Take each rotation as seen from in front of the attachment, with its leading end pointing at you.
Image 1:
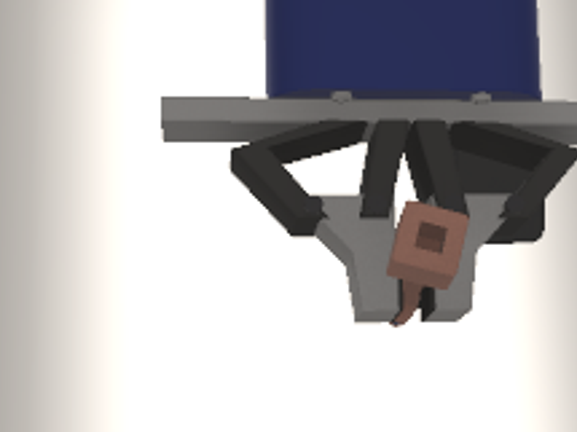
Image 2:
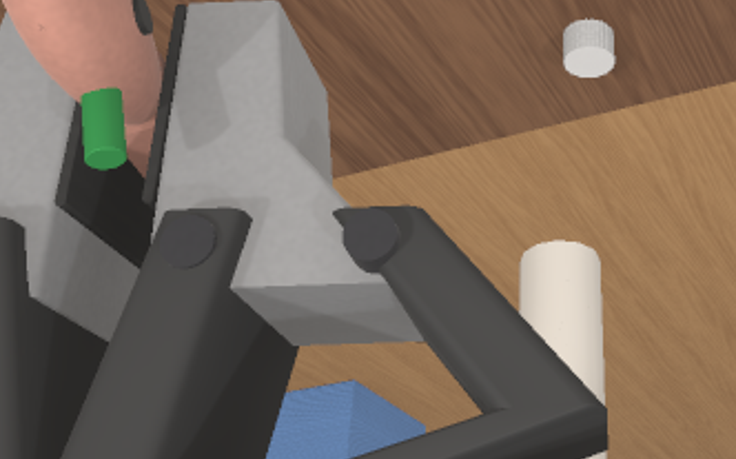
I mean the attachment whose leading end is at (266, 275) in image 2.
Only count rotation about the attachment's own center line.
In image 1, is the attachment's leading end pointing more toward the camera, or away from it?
toward
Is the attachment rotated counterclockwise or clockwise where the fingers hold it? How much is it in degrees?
16° clockwise
